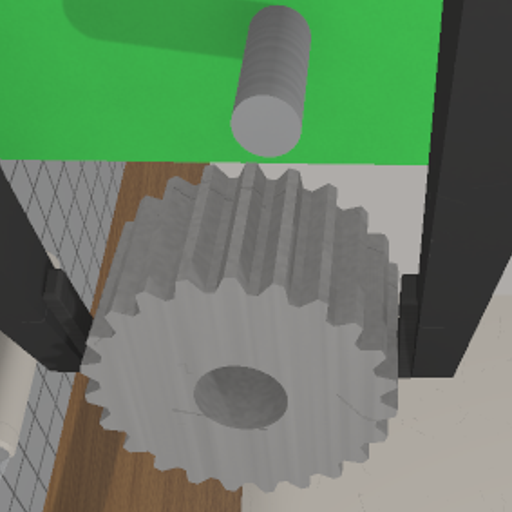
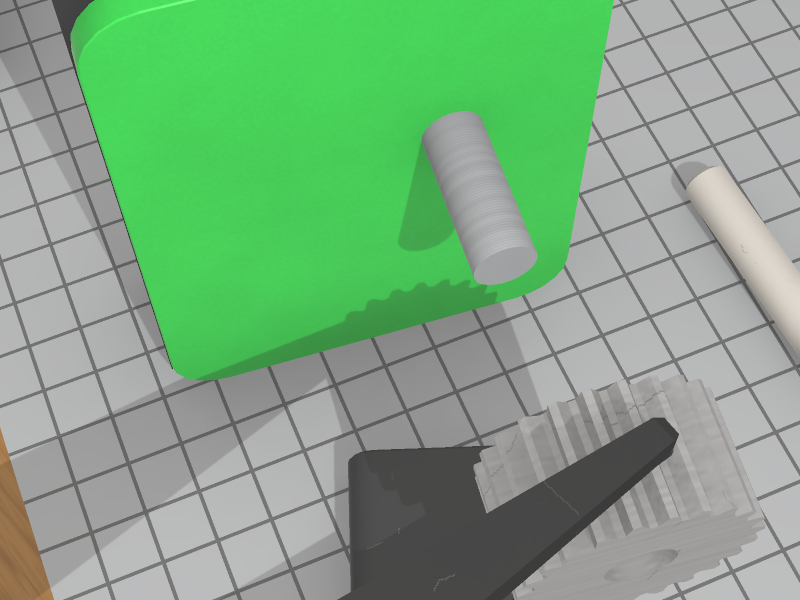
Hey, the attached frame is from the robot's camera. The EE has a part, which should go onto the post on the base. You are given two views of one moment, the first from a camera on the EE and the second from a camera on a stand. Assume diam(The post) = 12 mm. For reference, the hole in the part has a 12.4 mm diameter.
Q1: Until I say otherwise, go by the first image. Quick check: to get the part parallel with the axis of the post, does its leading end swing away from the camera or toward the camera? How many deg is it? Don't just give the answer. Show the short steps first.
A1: Leading end at [259, 283]
20 mm back along its center line: [243, 382]
If it were straight, that would be at [245, 385]
The difference has a component of 2.2 px toward the camera
At about 4.93 px/mm, that's 2.2 / 4.93 = 0.4 mm
Its back end leans asin(0.4 / 20) = 1° that way, so its leading end points away from the camera
Answer: toward, 1 deg
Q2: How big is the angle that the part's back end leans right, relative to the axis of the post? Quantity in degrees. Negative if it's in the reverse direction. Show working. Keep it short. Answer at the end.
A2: Leading end at [259, 283]
20 mm back along its center line: [243, 382]
If it were straight, that would be at [245, 385]
The difference has a component of 2.6 px left
At about 7.57 px/mm, that's 2.6 / 7.57 = 0.3 mm
Its back end leans asin(0.3 / 20) = 1° that way, so its leading end points right
Answer: -1
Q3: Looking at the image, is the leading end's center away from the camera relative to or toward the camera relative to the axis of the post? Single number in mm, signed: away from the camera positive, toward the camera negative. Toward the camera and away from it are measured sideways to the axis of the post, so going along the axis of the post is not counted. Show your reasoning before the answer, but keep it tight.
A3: The first image: leading end at [259, 283], post at [266, 127]
The second image: leading end at [592, 436], post at [505, 266]
Let g be the gap along the axis, d the offset away from the first image's camera, and s the offset to the right in the first image
s ≈ 2.3 mm
In the first image it looks 21.8 mm out along the axis: 0.56 g + 0.83 d - 0.01 s = 21.8
In the second image it looks 31.3 mm out along the axis: 0.89 g + 0.19 d - 0.42 s = 31.3
Solving: g = 35.8 mm, d = 2.1 mm
Answer: +2.1
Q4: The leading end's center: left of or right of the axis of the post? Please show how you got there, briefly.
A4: Leading end at [259, 283], post at [266, 127]
Gap along the axis ≈ 36.0 mm
Pushed straight on, it lands at [278, 140]
Its miss has a component of 13.8 px right
Scale that way ≈ 5.91 px/mm
Offset = 13.8 / 5.91 = 2.3 mm
Answer: right
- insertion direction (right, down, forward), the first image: [0.02, -0.77, 0.64]
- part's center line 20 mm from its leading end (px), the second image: [634, 548]
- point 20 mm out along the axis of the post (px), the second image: [544, 362]
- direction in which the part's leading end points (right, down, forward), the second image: [-0.27, -0.85, 0.46]
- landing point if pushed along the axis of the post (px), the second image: [520, 256]
